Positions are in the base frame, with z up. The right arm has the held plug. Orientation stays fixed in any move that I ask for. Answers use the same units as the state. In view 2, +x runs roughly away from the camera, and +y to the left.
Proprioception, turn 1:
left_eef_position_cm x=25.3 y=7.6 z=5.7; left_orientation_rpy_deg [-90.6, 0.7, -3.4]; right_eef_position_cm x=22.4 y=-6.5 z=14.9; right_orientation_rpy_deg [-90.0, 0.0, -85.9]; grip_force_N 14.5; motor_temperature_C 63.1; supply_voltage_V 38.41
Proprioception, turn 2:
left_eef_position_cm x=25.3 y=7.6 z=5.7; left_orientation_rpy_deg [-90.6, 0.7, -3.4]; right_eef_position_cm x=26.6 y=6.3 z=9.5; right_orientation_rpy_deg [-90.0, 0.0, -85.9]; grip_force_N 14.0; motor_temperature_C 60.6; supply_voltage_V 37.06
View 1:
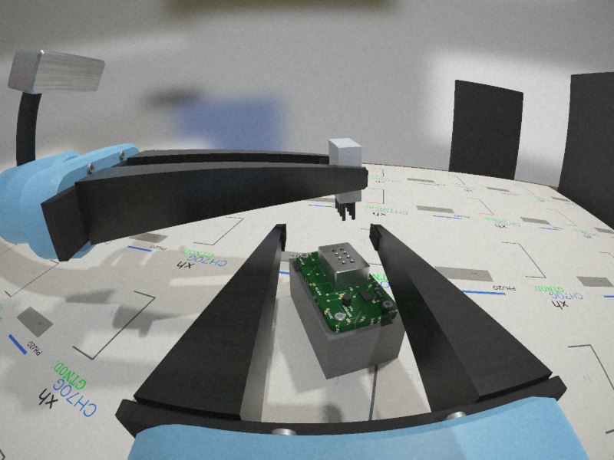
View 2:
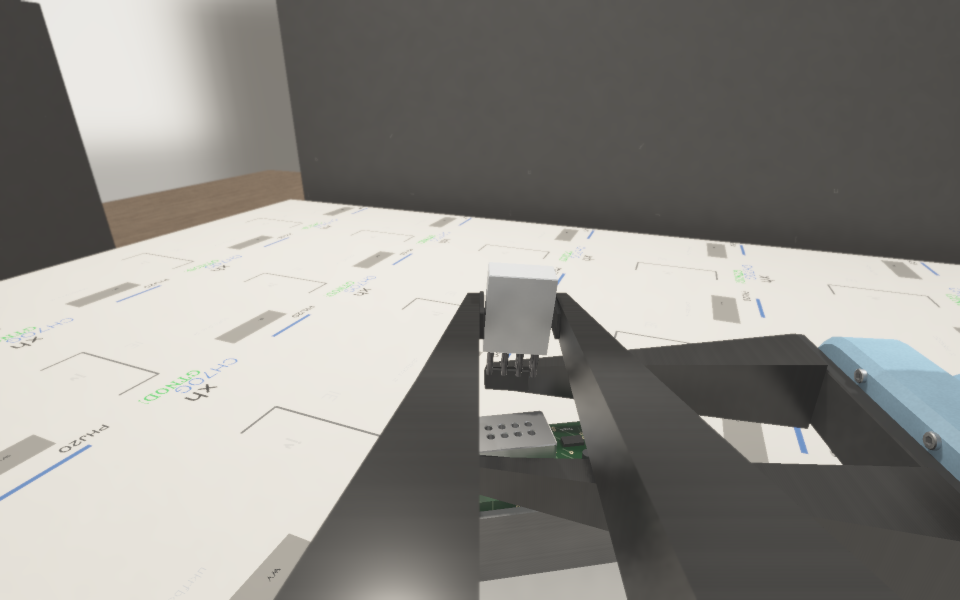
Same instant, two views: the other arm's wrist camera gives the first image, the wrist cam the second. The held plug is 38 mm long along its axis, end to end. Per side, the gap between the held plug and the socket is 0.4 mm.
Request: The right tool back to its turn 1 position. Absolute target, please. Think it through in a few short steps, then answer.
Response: Now at x=26.6 y=6.3 z=9.5
Move by x=-4.2 y=-12.8 z=5.4
x: 26.6 - 4.2 = 22.4
y: 6.3 - 12.8 = -6.5
z: 9.5 + 5.4 = 14.9
So: x=22.4 y=-6.5 z=14.9
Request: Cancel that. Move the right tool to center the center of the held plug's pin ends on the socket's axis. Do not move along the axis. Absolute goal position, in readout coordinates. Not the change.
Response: x=26.6 y=6.3 z=9.5
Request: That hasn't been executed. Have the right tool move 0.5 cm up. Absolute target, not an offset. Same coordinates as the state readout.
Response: x=26.6 y=6.3 z=10.0
